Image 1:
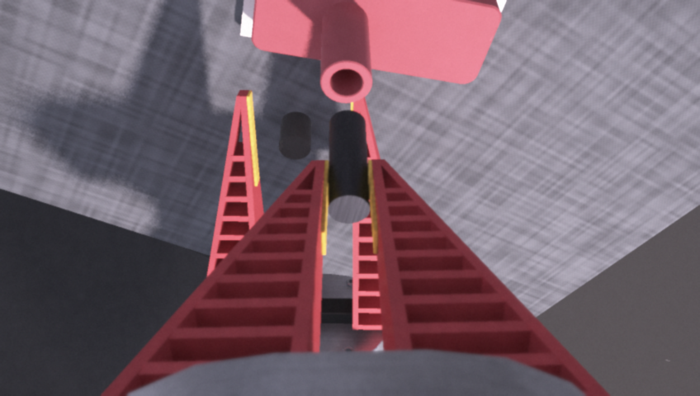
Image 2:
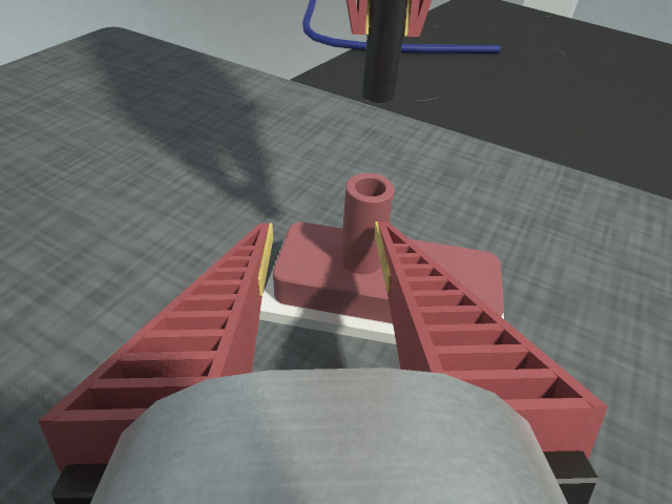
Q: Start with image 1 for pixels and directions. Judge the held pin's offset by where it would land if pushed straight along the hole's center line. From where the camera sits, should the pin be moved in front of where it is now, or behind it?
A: behind
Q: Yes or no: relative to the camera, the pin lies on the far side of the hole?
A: No
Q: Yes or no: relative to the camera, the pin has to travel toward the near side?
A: No
